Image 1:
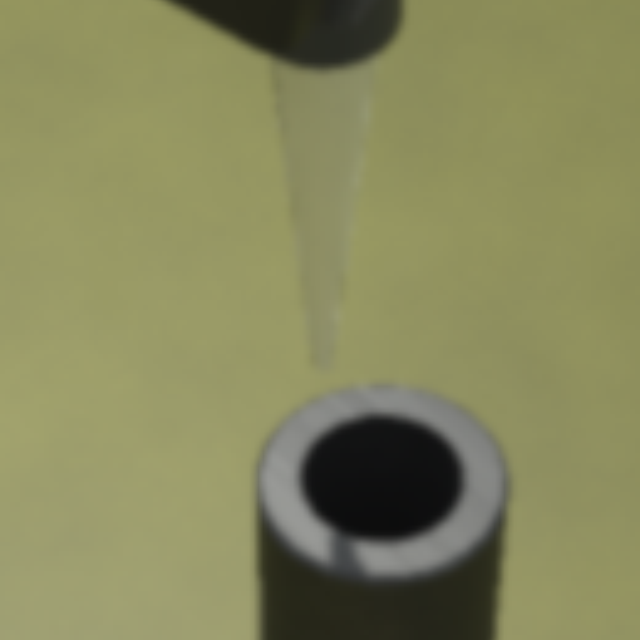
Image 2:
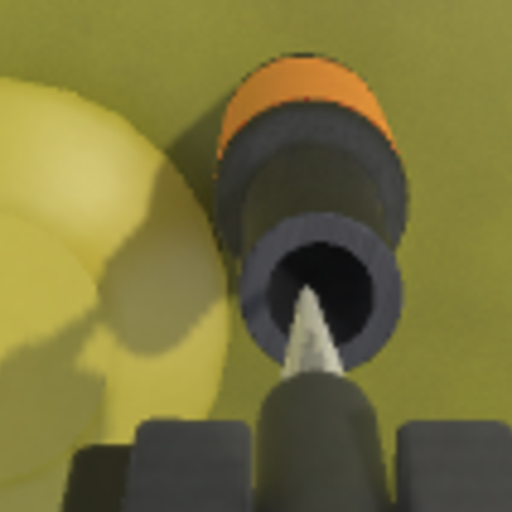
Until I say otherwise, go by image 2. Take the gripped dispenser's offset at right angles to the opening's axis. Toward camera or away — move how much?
3.8 mm away from the camera.
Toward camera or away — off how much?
3.8 mm toward the camera.
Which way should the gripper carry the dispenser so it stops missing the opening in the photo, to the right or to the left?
It should carry it to the right.
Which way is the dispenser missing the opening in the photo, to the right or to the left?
It's missing it to the left.
